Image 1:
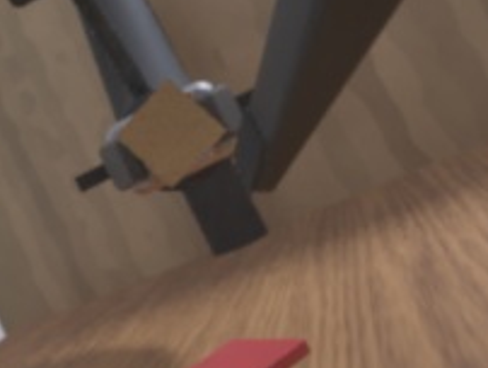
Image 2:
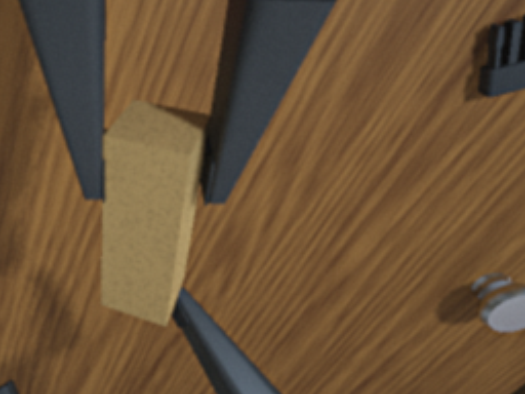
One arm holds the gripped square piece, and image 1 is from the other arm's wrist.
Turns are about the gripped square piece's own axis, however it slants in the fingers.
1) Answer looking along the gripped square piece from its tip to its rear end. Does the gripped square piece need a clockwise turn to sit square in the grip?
yes
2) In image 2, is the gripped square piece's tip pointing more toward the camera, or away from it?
away
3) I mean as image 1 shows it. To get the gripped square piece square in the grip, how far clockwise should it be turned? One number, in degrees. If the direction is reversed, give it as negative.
20
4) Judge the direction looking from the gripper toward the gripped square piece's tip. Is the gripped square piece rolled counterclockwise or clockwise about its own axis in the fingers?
clockwise
